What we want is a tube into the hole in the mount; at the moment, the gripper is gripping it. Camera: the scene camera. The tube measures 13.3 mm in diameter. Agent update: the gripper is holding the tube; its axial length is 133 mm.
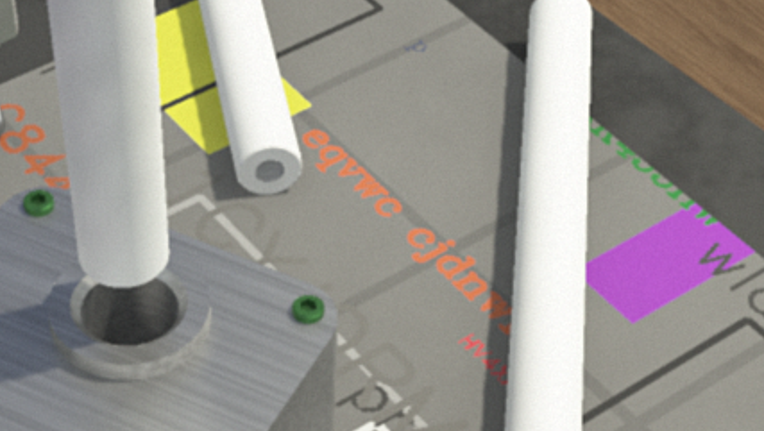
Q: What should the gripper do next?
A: It's lined up and straight, so push it straight in.
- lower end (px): x=123, y=253
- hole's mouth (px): x=129, y=302
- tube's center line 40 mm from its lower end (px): x=104, y=40
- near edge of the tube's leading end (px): x=127, y=287
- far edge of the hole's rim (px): x=125, y=267
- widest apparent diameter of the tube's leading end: 90 px
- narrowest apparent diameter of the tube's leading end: 65 px
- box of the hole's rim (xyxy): [79, 267, 178, 340]
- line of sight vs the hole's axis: 43°
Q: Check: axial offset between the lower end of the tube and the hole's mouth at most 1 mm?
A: no
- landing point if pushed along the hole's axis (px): x=129, y=302
